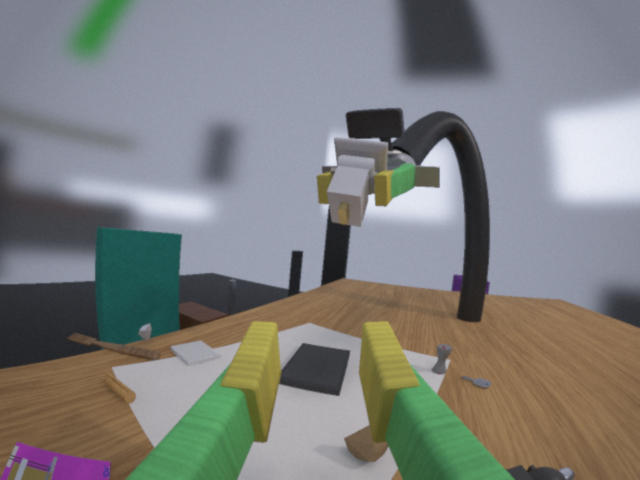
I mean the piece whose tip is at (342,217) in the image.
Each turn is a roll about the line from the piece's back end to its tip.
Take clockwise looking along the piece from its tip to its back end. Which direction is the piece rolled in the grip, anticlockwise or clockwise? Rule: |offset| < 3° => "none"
Clockwise
